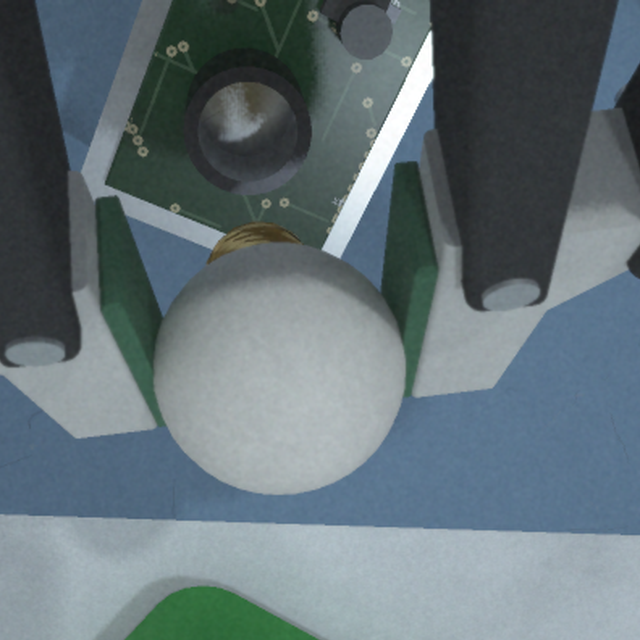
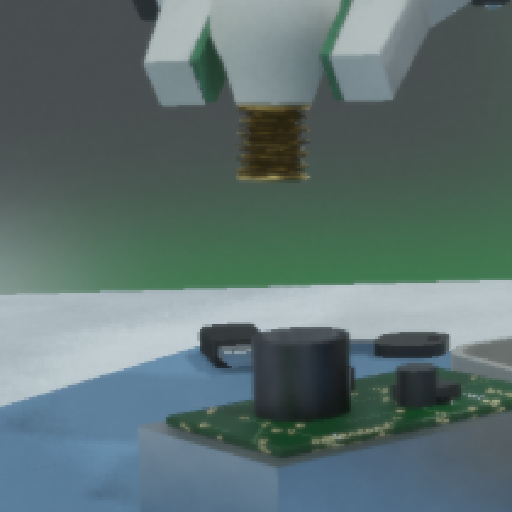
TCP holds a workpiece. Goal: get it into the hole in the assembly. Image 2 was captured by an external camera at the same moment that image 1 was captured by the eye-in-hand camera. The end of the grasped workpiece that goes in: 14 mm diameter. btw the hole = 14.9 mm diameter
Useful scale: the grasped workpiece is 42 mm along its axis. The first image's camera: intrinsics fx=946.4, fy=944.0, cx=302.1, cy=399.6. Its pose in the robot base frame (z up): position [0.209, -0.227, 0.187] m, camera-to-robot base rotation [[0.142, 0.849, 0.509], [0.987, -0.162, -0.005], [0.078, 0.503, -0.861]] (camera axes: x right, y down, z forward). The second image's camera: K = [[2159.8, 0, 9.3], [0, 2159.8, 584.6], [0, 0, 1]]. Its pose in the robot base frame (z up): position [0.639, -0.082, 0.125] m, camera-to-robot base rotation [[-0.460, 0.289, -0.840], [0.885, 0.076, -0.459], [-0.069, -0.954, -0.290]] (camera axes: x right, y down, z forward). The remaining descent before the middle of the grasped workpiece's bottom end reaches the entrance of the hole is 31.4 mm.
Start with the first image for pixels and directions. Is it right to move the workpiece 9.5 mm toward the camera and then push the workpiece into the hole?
No. Swing the workpiece's tail end 2.0 degrees left and 3.9 degrees away from the camera, pivoting on its leading end. Then make that move, and guide it straight in.
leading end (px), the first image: [259, 273]
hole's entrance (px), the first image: [247, 133]
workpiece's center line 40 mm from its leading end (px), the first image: [290, 418]
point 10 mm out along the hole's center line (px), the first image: [250, 151]
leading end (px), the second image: [271, 179]
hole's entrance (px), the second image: [299, 335]
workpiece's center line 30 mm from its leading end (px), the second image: [276, 13]
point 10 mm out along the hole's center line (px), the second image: [298, 284]
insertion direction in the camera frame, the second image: [0.07, 0.95, 0.29]
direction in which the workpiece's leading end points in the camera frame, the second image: [0.00, 0.97, 0.25]
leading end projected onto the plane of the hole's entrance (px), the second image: [277, 345]
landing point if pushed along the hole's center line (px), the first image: [251, 195]

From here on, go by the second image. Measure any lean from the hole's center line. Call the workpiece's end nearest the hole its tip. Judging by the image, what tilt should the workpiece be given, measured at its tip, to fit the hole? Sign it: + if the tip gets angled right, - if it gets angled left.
3.5°

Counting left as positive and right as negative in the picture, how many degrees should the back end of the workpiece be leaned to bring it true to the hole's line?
3.5°
